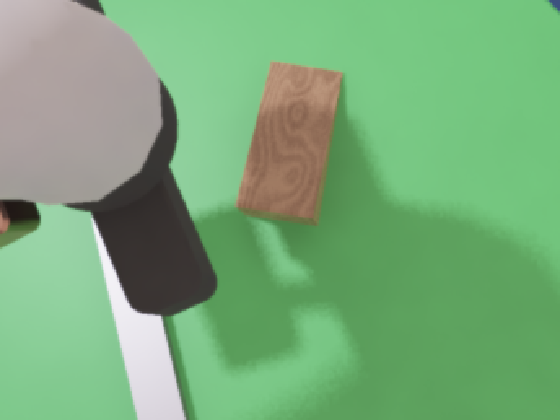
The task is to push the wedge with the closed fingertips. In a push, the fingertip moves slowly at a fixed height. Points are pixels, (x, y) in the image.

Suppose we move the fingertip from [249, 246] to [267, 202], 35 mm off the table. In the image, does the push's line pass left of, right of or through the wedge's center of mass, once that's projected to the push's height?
Through it

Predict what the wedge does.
It slides along with almost no turn.
